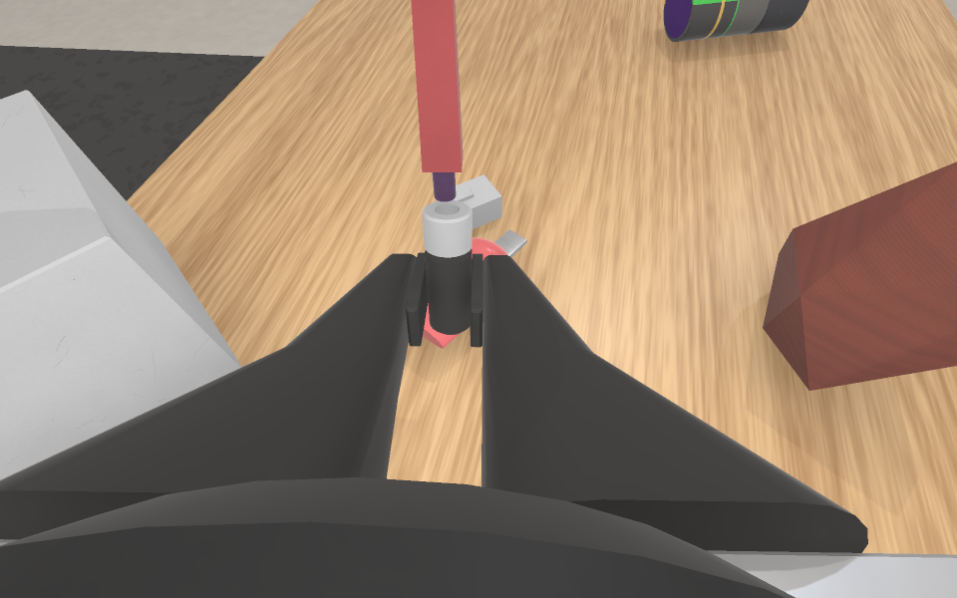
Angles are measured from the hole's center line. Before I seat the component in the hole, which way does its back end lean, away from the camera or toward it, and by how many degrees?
Toward the camera, by 5 degrees.
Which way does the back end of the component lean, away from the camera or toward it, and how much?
Toward the camera, 5 degrees.
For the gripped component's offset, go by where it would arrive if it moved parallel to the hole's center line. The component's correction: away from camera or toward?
Toward the camera.
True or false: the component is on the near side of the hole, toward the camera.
False
